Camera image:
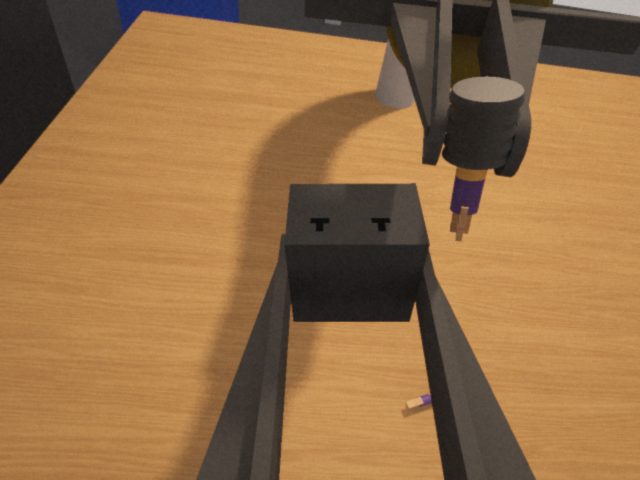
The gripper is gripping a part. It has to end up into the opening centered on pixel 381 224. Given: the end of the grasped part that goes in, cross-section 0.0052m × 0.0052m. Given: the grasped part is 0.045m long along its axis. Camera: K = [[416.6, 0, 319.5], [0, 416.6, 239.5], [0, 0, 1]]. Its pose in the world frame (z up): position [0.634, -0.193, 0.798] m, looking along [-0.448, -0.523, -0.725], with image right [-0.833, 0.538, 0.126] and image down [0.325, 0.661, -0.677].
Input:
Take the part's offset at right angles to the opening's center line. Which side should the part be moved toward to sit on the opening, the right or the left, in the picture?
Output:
left

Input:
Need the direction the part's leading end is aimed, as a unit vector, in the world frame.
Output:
[-0.19, 0.12, -0.97]

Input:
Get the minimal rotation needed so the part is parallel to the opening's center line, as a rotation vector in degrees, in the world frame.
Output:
[-3, -4, 0]

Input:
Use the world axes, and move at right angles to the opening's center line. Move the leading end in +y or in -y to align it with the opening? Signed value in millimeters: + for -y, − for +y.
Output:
16.1
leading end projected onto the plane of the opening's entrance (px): (458, 235)

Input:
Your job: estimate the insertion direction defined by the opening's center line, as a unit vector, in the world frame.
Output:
[-0.12, 0.08, -0.99]
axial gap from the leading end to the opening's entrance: 0.3 mm

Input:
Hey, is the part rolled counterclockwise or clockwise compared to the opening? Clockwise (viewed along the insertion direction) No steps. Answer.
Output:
clockwise

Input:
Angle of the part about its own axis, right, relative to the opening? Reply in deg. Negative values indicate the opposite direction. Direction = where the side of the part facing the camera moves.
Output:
-14
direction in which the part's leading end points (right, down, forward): [0.11, 0.68, 0.73]
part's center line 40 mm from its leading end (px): (483, 111)

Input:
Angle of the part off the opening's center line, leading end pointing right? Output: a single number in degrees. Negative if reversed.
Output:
5

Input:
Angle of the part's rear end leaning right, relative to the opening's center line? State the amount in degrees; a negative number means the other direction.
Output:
-5
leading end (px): (458, 235)

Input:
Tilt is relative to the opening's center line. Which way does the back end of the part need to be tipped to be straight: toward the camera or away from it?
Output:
The back end needs to be tipped away from the camera.

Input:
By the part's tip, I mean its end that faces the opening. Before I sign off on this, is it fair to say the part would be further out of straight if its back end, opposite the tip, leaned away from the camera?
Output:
No
